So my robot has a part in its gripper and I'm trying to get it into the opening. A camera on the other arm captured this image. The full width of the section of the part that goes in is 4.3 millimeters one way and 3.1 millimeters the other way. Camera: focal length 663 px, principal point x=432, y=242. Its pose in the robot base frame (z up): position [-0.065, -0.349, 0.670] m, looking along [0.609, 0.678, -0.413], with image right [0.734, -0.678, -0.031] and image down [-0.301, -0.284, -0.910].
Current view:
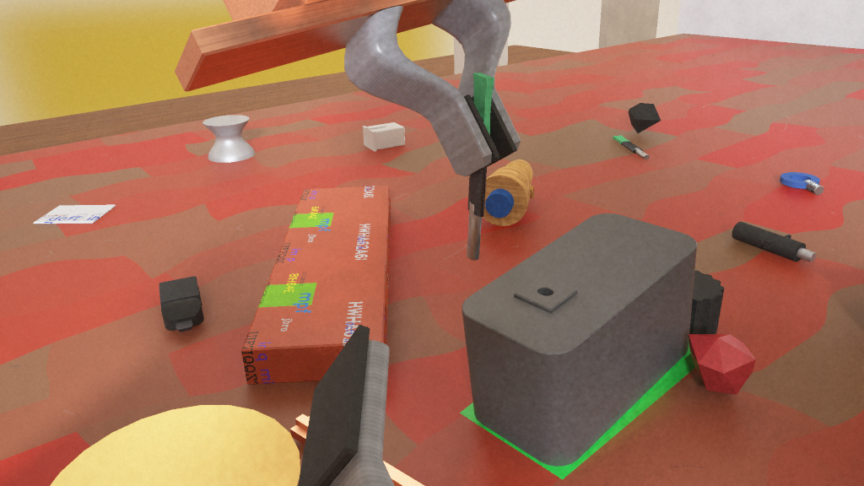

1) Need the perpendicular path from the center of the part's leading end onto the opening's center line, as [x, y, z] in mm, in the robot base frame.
[11.4, -17.5, 1.4]

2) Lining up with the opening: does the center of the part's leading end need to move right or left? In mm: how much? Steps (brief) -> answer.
Tip at x=472, y=257, opening at x=545, y=291
Gap along the axis ≈ 11.5 mm
Pushed straight in, it lands at x=476, y=289
Its miss has a component of 68.8 px left
Scale that way ≈ 3.33 px/mm
Offset = 68.8 / 3.33 = 20.7 mm
=> right, 20.7 mm

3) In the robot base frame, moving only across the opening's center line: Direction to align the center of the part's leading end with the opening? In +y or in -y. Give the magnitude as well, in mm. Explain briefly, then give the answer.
Move right ≈ 20.7 mm, along [0.68, -0.73, 0.08]
Move away from the camera ≈ -3.7 mm, along [0.72, 0.69, 0.09]
y: 20.7 × -0.73 + -3.7 × 0.69 = -17.7 mm
=> -y, 17.7 mm

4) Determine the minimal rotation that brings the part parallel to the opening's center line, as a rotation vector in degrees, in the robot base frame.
[-3, -8, 0]

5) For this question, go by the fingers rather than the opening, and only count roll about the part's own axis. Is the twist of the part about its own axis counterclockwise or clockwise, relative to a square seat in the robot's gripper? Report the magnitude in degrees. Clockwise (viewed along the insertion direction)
Unclear from this view: probably between 41 degrees clockwise and 11 degrees clockwise. I'd look again from closer, or from another side.

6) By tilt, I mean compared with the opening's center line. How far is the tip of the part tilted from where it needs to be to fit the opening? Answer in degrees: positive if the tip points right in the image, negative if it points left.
-8°

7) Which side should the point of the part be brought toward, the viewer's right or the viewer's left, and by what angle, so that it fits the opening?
The viewer's right, 8°

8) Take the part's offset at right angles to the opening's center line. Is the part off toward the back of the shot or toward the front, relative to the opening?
Toward the back

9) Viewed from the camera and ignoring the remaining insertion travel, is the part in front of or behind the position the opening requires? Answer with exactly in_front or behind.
behind

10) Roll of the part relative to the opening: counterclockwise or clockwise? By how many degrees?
Can't tell exactly from this view: probably between 26 degrees clockwise and 3 degrees counterclockwise. I'd look again from closer, or from another side.

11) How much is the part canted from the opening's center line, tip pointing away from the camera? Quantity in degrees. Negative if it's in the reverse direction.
-4

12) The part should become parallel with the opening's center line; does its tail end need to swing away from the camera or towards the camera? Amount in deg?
towards, 4 degrees

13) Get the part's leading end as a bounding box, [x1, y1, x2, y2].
[466, 254, 479, 260]

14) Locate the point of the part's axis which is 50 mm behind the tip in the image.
x=483, y=89

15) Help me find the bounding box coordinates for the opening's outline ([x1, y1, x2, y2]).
[537, 287, 553, 295]

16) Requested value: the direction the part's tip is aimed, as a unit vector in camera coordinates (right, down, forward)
[-0.03, 0.90, 0.44]

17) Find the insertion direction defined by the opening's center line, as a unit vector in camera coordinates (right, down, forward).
[0.12, 0.87, 0.48]

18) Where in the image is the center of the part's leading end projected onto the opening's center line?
x=543, y=258

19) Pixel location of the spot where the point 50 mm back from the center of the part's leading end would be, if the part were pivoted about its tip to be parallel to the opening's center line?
x=455, y=93
